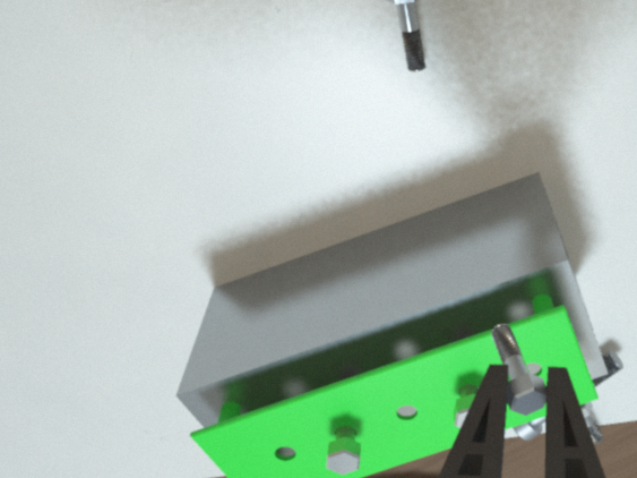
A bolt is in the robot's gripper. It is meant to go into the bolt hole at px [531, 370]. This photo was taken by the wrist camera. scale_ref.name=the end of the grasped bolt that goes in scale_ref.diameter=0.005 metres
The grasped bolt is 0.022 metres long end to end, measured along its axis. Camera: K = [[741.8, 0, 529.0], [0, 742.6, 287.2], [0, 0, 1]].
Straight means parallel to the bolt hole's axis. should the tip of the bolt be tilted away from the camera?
yes
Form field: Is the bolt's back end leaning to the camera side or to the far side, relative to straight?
The back end leans 7° to the far side.
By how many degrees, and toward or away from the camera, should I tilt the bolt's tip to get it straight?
7 degrees, away from the camera.
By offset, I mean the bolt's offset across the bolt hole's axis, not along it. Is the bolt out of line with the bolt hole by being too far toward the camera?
Yes
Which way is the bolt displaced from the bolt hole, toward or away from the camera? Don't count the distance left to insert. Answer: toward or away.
toward
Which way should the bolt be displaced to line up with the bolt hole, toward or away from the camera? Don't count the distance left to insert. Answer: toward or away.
away
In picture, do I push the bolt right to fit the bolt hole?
Yes
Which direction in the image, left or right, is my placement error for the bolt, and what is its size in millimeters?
Left, 5 mm
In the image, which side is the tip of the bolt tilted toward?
Left
